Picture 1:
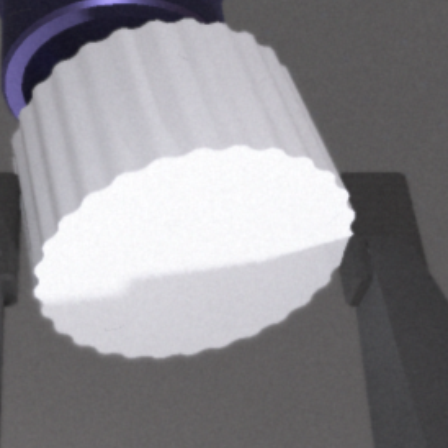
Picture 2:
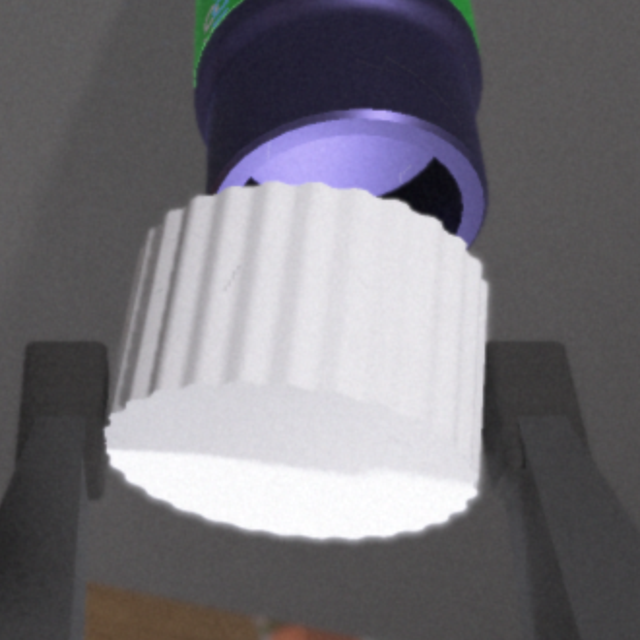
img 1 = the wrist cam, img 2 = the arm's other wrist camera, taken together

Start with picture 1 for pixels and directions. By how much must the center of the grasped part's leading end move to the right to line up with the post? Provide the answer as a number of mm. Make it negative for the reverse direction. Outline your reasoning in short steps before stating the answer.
Leading end at (154, 138), post at (116, 86)
Gap along the axis ≈ 10.4 mm
Pushed straight on, it lands at (149, 82)
Its miss has a component of 33.3 px to the right
Scale that way ≈ 6.8 px/mm
Offset = 33.3 / 6.8 = 4.9 mm
Final answer: -4.9
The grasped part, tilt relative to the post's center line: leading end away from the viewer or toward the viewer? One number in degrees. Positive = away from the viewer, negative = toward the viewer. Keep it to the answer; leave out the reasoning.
7
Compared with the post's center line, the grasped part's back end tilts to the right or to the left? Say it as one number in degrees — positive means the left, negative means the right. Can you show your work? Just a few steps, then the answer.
Leading end at (154, 138)
20 mm back along its center line: (189, 245)
If it were straight, that would be at (166, 259)
The difference has a component of 23.1 px to the right
At about 7.87 px/mm, that's 23.1 / 7.87 = 2.9 mm
Its back end leans asin(2.9 / 20) = 8° that way, so its leading end points to the left
Final answer: -8
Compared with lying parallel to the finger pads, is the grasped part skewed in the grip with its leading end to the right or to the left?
left
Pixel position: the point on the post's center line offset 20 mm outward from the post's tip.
(124, 197)
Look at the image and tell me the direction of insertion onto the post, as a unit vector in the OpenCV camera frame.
[-0.03, -0.82, 0.57]
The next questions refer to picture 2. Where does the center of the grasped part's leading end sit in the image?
(308, 289)
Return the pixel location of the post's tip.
(345, 221)
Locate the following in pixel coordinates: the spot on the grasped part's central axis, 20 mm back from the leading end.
(288, 443)
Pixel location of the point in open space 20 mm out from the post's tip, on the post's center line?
(355, 353)
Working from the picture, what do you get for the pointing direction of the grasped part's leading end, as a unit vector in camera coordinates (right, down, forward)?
[0.16, -0.88, 0.44]
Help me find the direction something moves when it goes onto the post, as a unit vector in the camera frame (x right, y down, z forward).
[0.03, -0.83, 0.56]
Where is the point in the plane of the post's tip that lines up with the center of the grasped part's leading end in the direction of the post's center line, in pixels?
(305, 223)
